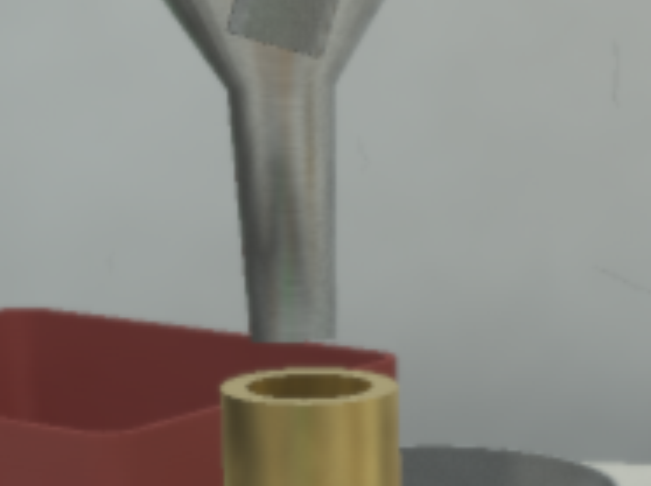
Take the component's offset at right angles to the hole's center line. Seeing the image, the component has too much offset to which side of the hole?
The left
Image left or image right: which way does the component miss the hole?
Image left
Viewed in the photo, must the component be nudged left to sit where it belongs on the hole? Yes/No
No
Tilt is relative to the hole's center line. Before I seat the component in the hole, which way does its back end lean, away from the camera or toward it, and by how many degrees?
Away from the camera, by 7 degrees.
